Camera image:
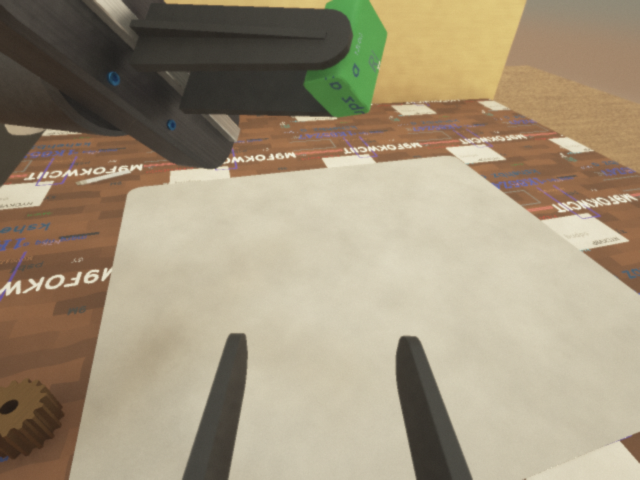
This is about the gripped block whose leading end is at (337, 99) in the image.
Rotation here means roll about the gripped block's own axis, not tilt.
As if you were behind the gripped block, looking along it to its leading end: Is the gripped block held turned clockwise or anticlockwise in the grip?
Clockwise
